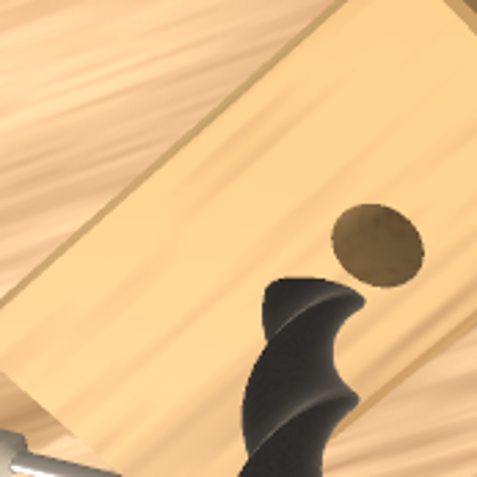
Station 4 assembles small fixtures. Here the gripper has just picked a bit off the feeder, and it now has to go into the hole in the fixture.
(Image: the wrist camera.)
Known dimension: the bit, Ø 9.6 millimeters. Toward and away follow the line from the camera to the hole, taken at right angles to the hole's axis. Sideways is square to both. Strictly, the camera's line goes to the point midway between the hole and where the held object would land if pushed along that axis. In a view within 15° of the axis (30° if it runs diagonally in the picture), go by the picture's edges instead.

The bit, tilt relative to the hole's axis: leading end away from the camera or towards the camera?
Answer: away

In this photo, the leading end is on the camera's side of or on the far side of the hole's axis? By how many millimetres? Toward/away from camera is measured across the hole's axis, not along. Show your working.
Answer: Leading end at (315,296), hole at (377,246)
Gap along the axis ≈ 13.0 mm
Pushed straight in, it lands at (382,249)
Its miss has a component of 1.5 px towards the camera
Scale that way ≈ 7.54 px/mm
Offset = 1.5 / 7.54 = 0.2 mm
=> 0.2 mm to the camera's side

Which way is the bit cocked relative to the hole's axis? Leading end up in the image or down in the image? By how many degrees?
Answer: 17° up
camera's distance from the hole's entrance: 21.5 cm
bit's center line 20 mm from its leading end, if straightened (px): (191,383)
